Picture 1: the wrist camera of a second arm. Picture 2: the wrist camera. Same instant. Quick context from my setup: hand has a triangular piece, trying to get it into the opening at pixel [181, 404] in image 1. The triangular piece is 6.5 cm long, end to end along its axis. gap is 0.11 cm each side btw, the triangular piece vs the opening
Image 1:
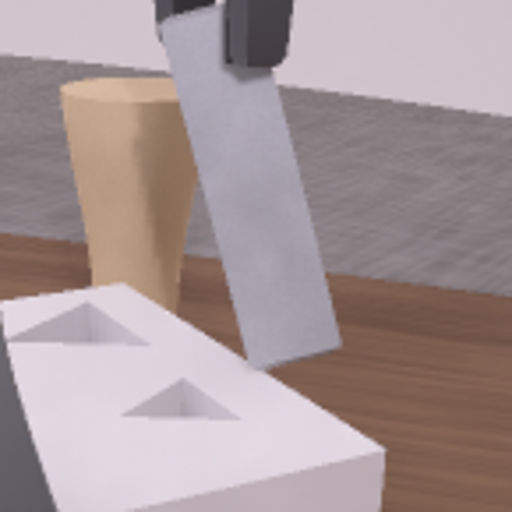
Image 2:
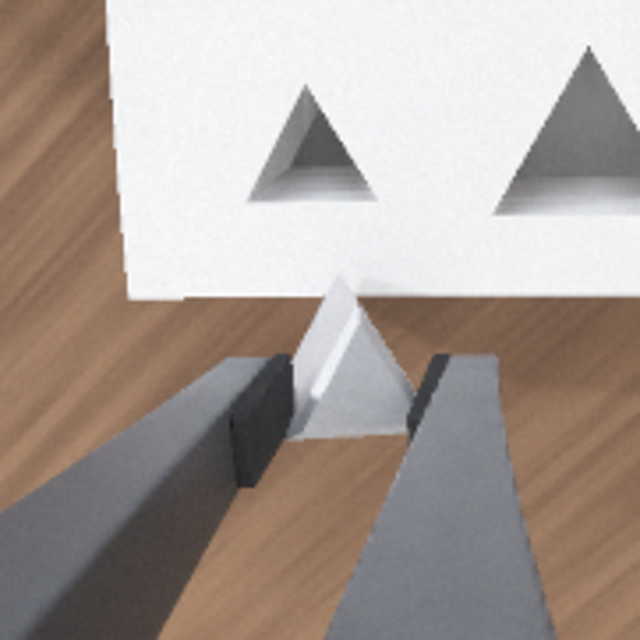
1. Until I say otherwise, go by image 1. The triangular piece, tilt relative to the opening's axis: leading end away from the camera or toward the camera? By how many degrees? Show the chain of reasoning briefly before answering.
If it were straight, the triangular piece would be seen about 69° from end-on
It's seen about 75° from end-on
Its tail end leans 75 - 69 = 6° away from the camera, so its leading end points toward the camera
So: Toward, 6°
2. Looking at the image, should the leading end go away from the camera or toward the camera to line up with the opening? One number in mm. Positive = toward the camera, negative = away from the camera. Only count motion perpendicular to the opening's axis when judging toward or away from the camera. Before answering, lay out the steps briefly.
Image 1: leading end at (296, 356), opening at (181, 404)
Image 2: leading end at (341, 334), opening at (309, 162)
Let g be the gap along the axis, d the offset away from image 1's camera, and s the offset to the right in image 1
s ≈ 20.0 mm
In image 1 it looks 9.2 mm out along the axis: 0.92 g + 0.39 d - 0.02 s = 9.2
In image 2 it looks 23.3 mm across the axis (down is positive): 0.94 d + 0.35 s = 23.3
Solving: g = 3.1 mm, d = 17.3 mm
So: 17.3
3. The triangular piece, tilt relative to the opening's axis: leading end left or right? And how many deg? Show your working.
Leading end at (296, 356)
50 mm back along its center line: (227, 90)
If it were straight, that would be at (308, 85)
The difference has a component of 80.1 px left
At about 5.72 px/mm, that's 80.1 / 5.72 = 14.0 mm
Its tail end leans asin(14.0 / 50) = 16° that way, so its leading end points right
So: Right, 16°
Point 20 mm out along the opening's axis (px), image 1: (184, 294)
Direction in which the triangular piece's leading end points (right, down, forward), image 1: [0.27, 0.94, 0.21]
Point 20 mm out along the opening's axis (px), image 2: (278, 188)
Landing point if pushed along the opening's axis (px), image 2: (345, 329)
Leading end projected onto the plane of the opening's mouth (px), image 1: (295, 371)
